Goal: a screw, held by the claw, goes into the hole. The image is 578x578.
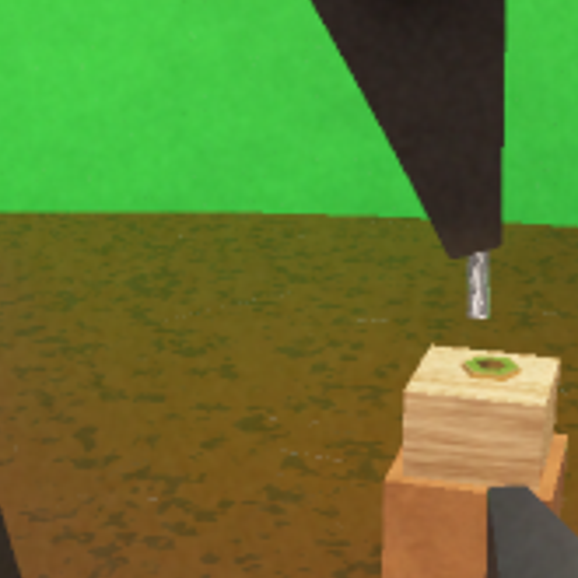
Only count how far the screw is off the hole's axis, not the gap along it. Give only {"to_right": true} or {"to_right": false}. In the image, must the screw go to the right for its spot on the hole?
{"to_right": true}
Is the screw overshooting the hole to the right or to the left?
left
